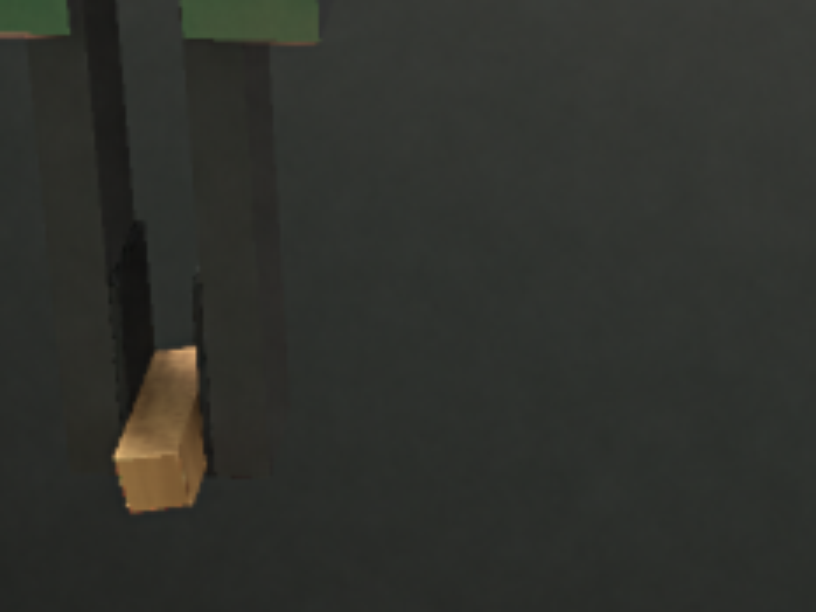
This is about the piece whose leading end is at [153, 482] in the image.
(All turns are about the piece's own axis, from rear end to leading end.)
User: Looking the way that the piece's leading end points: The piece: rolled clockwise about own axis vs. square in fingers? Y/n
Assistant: yes

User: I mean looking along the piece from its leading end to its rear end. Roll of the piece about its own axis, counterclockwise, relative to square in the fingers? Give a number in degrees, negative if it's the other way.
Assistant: 10.4
